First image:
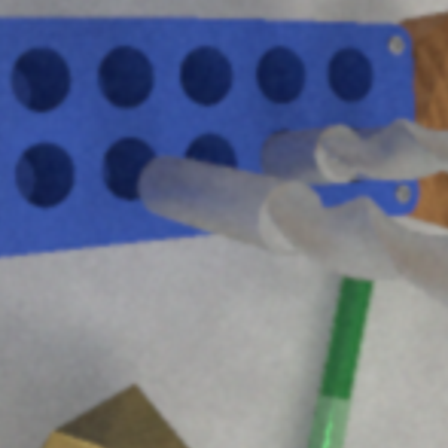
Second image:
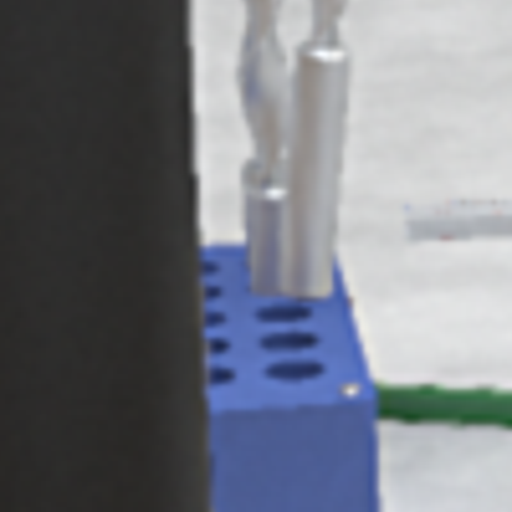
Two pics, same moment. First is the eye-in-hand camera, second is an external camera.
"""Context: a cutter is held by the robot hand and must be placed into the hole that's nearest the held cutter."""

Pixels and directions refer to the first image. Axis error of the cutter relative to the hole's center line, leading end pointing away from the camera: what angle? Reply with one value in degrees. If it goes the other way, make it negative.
1
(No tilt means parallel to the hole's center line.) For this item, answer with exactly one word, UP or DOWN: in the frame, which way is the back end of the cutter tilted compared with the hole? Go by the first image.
DOWN
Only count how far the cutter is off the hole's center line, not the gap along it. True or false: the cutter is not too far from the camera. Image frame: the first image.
False
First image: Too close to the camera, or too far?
Too far.
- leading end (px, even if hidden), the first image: [163, 185]
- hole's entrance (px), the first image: [130, 168]
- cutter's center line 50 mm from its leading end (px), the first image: [277, 215]
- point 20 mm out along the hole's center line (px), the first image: [166, 164]
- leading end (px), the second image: [303, 294]
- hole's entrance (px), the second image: [288, 341]
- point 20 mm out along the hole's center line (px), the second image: [284, 254]
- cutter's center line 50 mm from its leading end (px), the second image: [321, 73]
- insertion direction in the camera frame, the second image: [0.06, 0.93, 0.36]
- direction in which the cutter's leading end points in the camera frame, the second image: [-0.06, 0.93, 0.37]
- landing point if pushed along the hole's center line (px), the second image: [305, 334]
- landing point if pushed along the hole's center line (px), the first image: [146, 186]
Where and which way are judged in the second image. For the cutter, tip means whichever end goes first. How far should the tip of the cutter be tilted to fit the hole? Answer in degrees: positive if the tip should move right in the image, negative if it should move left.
+7°
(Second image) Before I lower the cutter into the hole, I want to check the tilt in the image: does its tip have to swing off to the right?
Yes
